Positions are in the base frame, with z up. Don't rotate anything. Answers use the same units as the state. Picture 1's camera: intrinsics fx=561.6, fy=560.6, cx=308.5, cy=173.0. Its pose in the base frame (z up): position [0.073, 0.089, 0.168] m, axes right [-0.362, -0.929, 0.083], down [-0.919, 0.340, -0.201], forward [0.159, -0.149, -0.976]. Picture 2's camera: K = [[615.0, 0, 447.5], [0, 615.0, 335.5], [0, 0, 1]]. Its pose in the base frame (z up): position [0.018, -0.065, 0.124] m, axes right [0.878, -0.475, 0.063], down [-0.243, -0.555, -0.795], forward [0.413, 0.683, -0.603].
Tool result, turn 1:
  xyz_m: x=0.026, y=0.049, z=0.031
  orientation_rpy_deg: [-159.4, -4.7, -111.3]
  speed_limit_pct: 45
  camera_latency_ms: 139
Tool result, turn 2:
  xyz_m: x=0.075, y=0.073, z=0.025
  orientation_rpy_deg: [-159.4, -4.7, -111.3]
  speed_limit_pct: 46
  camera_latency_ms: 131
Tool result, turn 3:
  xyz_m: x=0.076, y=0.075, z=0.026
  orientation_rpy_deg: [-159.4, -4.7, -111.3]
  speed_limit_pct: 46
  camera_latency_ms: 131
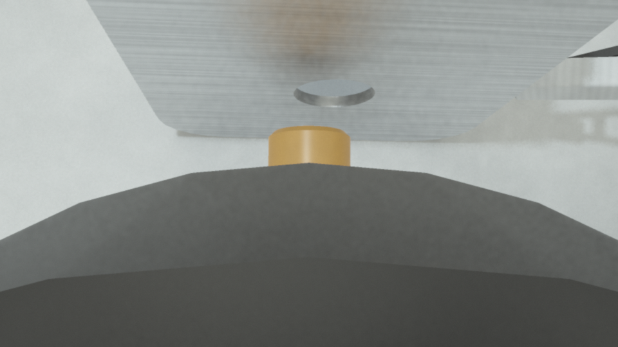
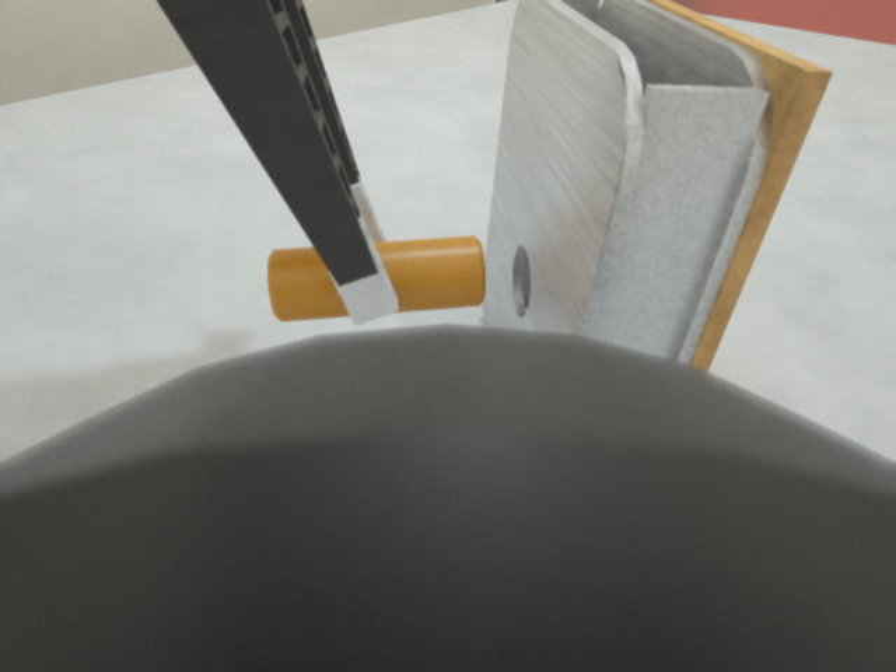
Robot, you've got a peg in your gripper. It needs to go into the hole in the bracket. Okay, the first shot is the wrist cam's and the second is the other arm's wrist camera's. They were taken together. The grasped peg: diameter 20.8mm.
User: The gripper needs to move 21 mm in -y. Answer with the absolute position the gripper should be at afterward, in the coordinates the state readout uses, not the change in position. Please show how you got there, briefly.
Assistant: Now at x=0.076, y=0.075, z=0.026
Move by x=0.000, y=-0.021, z=0.000
x: 0.076 + 0.000 = 0.076
y: 0.075 - 0.021 = 0.054
z: 0.026 + 0.000 = 0.026
Answer: x=0.076, y=0.054, z=0.026
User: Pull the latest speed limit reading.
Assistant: 46%
